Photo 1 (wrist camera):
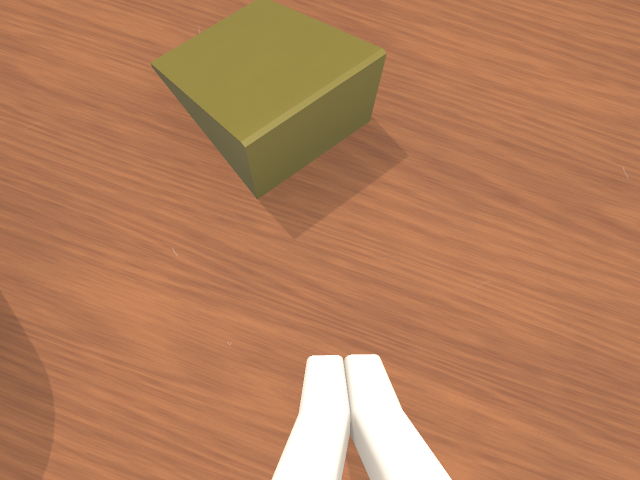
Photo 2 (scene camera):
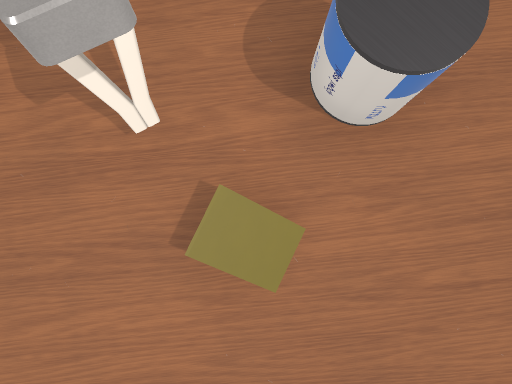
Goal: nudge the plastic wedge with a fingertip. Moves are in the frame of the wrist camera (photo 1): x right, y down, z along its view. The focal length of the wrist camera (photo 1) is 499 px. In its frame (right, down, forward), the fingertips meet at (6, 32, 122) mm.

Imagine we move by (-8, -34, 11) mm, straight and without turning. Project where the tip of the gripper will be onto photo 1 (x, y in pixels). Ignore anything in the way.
(311, 232)

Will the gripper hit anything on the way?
No

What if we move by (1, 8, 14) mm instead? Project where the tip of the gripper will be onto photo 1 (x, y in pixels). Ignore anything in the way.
(345, 387)

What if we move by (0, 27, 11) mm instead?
(341, 462)
